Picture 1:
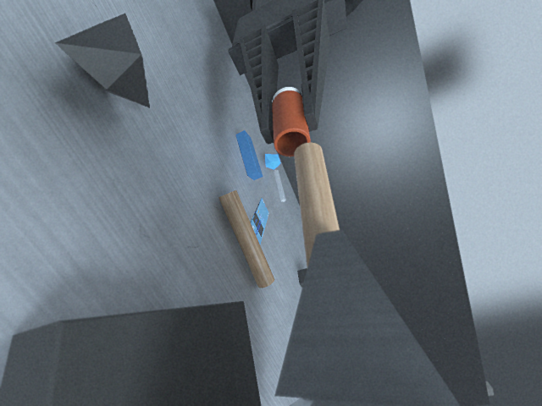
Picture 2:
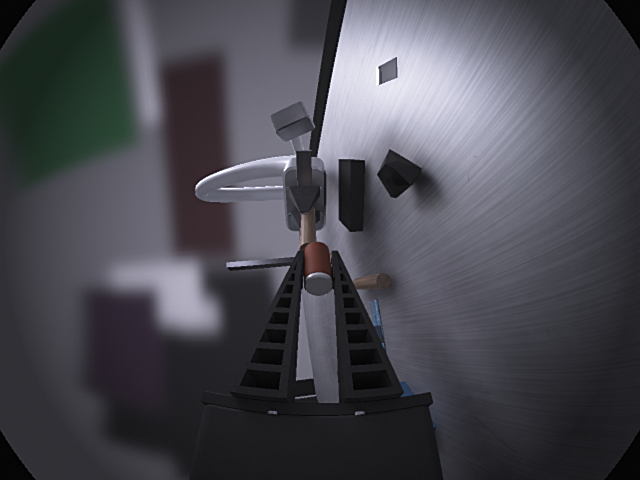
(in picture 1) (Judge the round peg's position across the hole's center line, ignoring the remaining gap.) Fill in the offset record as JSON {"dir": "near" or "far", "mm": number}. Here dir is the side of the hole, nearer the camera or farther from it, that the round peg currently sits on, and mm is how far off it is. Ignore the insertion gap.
{"dir": "far", "mm": 2.2}

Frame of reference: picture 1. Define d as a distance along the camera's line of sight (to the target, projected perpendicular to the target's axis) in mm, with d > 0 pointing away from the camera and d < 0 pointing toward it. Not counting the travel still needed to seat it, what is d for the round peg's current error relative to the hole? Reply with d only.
2.2

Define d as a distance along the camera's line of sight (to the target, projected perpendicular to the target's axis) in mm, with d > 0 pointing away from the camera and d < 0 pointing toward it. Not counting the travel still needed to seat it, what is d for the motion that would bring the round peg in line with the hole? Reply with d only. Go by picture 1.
-2.2

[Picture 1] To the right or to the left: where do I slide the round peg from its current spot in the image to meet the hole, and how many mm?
To the left, 7.6 mm
